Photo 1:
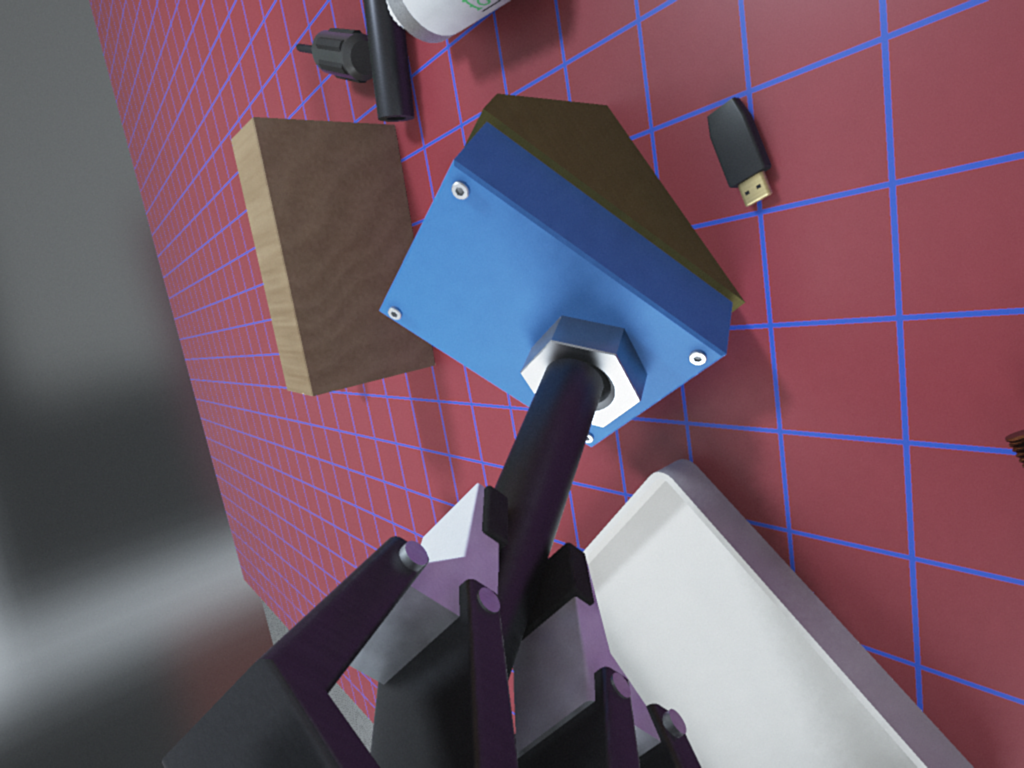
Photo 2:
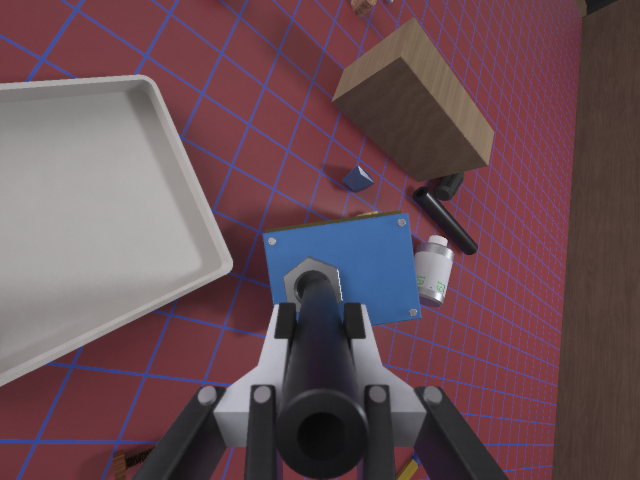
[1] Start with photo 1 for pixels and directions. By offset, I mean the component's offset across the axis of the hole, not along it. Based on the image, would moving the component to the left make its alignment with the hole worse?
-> Yes

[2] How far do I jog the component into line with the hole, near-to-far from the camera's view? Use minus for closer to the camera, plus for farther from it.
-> +4 mm
